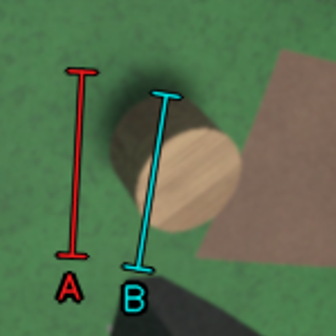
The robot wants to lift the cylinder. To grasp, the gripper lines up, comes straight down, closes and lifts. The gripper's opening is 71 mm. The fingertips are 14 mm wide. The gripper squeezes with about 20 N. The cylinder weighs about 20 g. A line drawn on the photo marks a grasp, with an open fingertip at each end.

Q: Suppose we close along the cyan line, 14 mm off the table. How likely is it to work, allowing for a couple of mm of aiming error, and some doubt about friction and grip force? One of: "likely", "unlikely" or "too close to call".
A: likely
